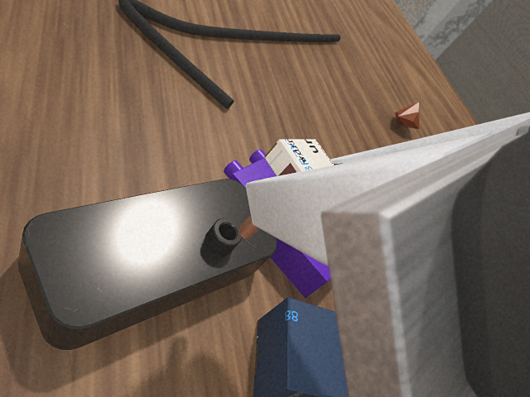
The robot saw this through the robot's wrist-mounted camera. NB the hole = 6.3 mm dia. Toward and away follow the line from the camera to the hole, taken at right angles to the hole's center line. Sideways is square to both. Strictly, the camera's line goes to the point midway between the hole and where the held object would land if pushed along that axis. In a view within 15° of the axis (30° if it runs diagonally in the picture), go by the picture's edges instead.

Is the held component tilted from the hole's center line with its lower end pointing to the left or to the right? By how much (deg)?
3° left
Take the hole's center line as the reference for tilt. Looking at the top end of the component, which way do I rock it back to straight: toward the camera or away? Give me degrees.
Toward the camera, 7°
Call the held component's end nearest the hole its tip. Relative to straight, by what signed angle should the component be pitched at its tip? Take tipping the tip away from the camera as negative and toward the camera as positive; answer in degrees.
-7°
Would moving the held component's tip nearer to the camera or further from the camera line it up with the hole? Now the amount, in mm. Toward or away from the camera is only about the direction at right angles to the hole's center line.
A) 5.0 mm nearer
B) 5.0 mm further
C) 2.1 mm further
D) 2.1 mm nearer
B
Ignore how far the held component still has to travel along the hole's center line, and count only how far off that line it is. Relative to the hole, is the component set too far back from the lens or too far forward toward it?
Too far forward toward the lens, 5.0 mm.
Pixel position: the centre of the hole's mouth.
(228, 231)
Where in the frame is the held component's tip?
(243, 233)
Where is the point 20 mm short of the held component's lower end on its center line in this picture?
(280, 196)
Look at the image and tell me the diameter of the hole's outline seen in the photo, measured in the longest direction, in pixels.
18
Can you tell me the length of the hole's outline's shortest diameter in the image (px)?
14
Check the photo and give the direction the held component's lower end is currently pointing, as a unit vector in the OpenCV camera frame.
[-0.56, 0.59, 0.58]
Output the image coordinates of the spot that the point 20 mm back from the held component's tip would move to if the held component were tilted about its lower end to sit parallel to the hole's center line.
(274, 198)
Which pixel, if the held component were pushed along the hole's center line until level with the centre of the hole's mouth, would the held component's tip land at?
(231, 248)
